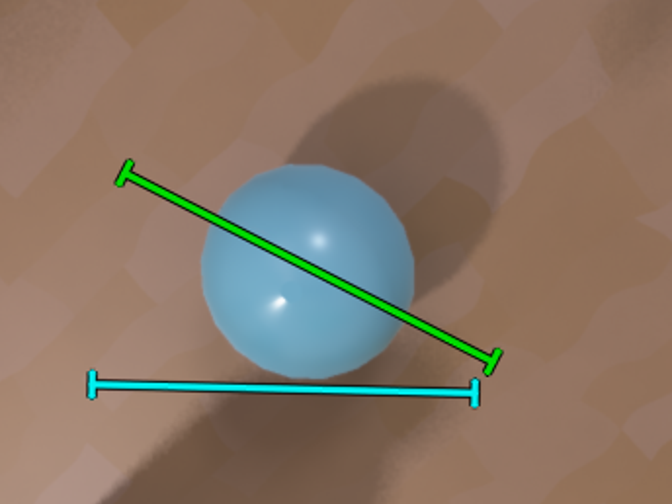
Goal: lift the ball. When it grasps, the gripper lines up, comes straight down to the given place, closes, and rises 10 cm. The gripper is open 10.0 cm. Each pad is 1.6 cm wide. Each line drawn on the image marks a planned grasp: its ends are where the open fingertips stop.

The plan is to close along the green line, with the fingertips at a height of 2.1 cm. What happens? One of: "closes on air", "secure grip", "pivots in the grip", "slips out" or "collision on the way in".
secure grip
